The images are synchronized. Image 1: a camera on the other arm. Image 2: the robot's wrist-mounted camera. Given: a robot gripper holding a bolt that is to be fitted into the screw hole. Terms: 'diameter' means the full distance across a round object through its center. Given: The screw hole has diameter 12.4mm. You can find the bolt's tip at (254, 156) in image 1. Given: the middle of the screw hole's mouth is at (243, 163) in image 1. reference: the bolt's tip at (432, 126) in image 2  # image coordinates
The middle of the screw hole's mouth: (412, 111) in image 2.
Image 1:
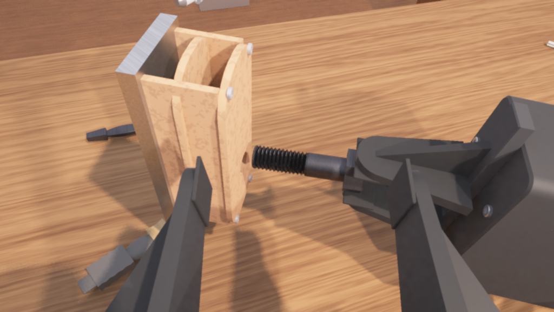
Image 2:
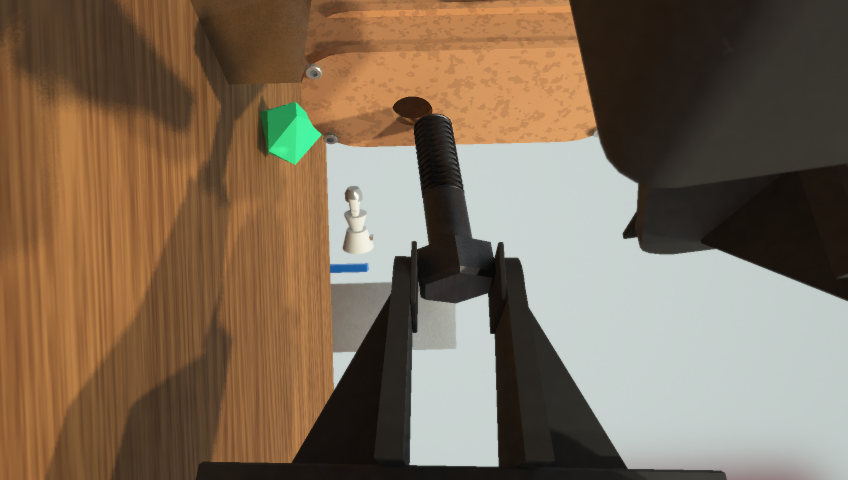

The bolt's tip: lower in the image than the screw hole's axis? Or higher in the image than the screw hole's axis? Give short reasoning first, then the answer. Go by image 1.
Tip at (254, 156), screw hole at (243, 163)
Gap along the axis ≈ 5.4 mm
Pushed straight in, it lands at (243, 154)
Its miss has a component of 8.8 px toward the top of the picture
Scale that way ≈ 2.0 px/mm
Offset = 8.8 / 2.0 = 4.4 mm
So: Higher
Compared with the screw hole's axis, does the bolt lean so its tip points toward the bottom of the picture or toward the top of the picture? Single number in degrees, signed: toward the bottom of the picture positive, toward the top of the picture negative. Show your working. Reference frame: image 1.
Tip at (254, 156)
30 mm back along its center line: (314, 165)
If it were straight, that would be at (314, 168)
The difference has a component of 3.0 px toward the top of the picture
At about 2.07 px/mm, that's 3.0 / 2.07 = 1.4 mm
Its tail end leans asin(1.4 / 30) = 3° that way, so its tip points toward the bottom of the picture
So: 3
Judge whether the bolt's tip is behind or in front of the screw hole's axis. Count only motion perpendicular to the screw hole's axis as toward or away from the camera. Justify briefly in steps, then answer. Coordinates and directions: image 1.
Image 1: tip at (254, 156), screw hole at (243, 163)
Image 2: tip at (432, 126), screw hole at (412, 111)
Let g be the gap along the axis, d the offset away from image 1's camera, and s the offset downward in image 1
s ≈ -4.4 mm
In image 1 it looks 4.6 mm out along the axis: 0.98 g + 0.17 d = 4.6
In image 2 it looks 6.0 mm across the axis (right is positive): -0.78 d - 0.62 s = 6.0
Solving: g = 5.4 mm, d = -4.2 mm
So: In front
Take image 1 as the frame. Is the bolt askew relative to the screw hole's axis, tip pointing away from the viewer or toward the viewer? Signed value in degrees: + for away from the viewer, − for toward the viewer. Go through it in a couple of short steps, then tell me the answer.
If it were straight, the bolt would be seen about 81° from end-on
It's seen about 78° from end-on
Its tail end leans 81 - 78 = 3° toward the viewer, so its tip points away from the viewer
So: 3
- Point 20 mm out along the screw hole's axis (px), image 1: (282, 171)
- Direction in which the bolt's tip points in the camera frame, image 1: [-0.98, -0.14, 0.16]
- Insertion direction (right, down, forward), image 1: [-0.98, -0.19, 0.09]
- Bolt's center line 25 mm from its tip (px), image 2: (443, 194)
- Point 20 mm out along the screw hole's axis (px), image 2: (413, 163)
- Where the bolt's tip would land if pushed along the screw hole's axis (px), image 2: (431, 112)
